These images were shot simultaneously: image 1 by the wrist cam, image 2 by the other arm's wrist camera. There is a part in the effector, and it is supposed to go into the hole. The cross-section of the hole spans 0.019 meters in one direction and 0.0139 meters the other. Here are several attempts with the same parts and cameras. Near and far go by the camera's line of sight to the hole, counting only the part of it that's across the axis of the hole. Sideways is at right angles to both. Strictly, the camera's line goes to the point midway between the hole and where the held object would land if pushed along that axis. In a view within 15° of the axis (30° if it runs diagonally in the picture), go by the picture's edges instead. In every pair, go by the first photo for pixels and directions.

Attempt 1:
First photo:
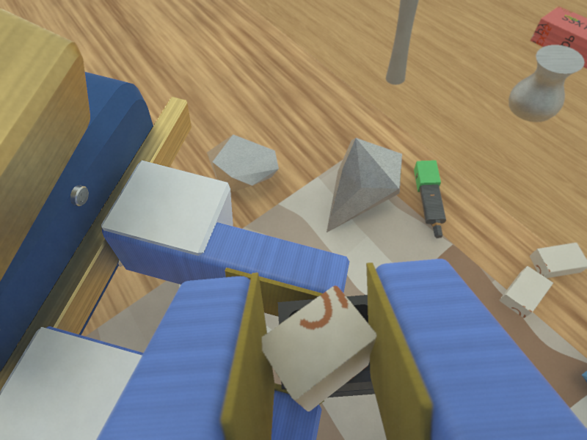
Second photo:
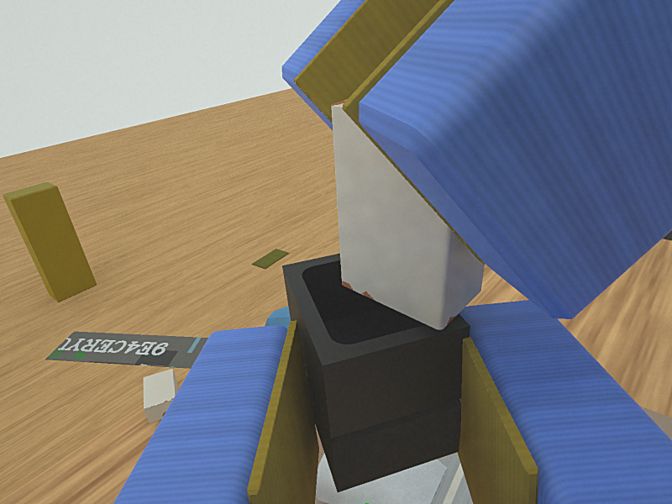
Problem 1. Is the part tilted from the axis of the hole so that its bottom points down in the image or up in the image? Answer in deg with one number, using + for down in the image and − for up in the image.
-1
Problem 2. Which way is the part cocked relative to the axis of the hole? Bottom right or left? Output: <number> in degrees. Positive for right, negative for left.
2
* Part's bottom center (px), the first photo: (323, 365)
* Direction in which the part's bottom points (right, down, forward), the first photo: [0.12, 0.49, 0.86]

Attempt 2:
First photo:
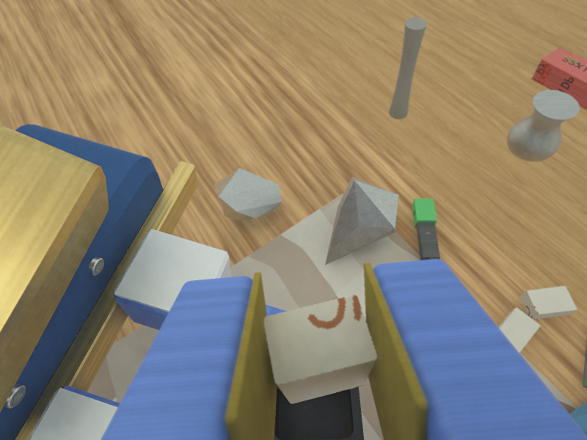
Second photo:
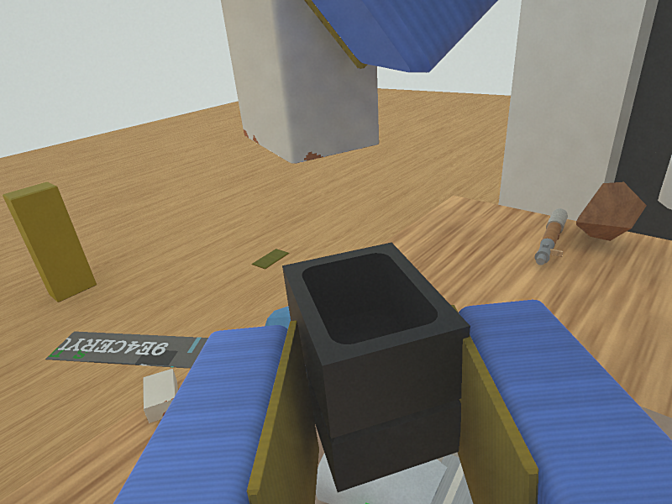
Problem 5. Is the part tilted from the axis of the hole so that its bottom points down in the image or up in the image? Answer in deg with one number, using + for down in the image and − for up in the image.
0
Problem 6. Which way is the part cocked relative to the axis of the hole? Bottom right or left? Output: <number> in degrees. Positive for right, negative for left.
0
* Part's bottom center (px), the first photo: (321, 367)
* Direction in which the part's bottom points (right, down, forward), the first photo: [0.08, 0.52, 0.85]

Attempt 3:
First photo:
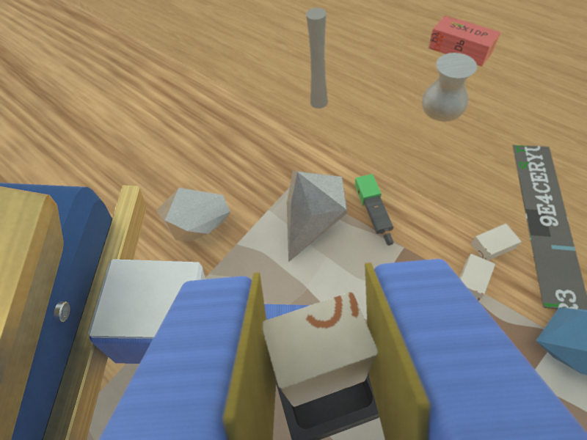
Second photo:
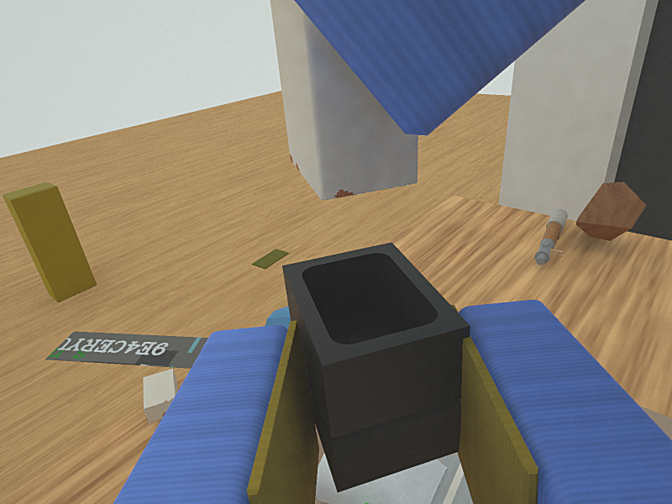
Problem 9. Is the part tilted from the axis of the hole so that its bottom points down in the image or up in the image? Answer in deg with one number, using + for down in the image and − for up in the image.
0
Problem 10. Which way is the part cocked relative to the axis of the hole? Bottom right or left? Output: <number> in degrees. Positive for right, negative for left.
0
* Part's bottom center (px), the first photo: (320, 367)
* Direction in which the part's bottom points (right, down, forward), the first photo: [0.08, 0.52, 0.85]

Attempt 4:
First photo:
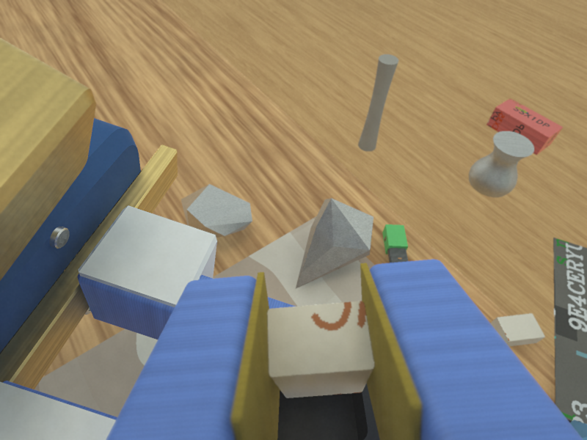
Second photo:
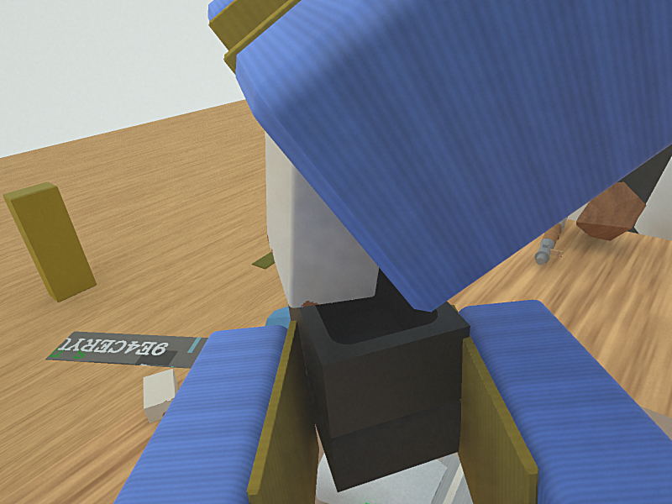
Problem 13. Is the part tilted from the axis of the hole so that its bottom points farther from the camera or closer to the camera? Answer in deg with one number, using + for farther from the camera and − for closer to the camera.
9
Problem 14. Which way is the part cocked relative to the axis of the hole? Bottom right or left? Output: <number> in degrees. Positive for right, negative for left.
4
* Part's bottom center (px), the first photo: (321, 367)
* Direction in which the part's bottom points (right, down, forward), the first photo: [0.08, 0.52, 0.85]

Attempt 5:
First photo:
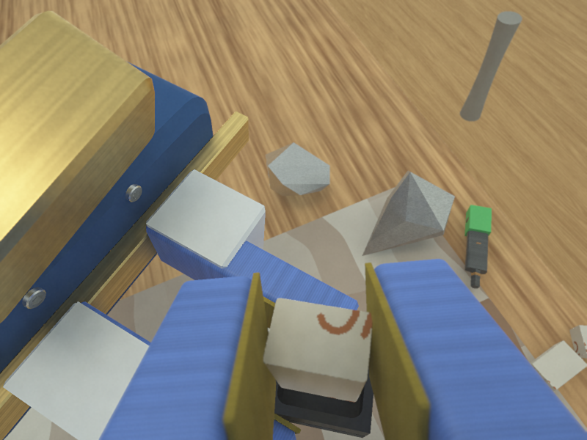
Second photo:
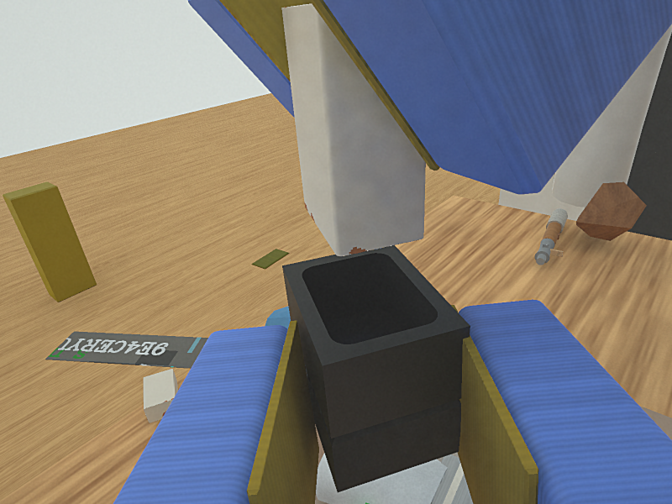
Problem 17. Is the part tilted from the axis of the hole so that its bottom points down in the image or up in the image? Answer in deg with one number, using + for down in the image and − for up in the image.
0
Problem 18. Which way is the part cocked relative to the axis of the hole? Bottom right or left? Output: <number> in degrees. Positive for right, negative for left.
0
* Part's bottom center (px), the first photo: (321, 367)
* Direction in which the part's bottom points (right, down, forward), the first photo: [0.08, 0.52, 0.85]

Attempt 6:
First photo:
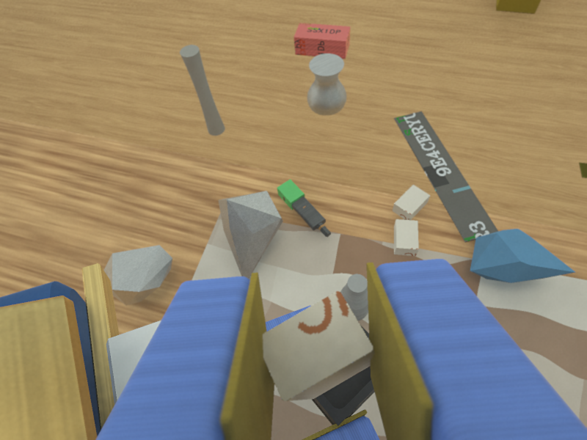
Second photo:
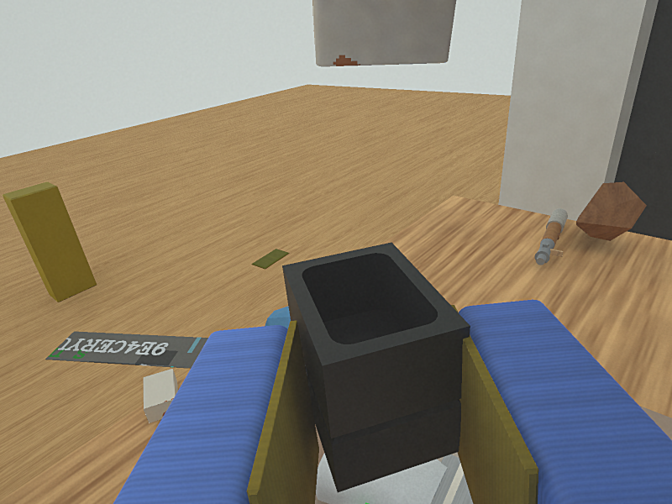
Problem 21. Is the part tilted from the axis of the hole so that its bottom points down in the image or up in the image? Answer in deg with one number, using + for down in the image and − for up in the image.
-7
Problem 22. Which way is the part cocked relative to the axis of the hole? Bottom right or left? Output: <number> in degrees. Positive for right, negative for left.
8
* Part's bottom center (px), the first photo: (331, 356)
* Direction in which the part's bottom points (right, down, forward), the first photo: [0.21, 0.40, 0.89]
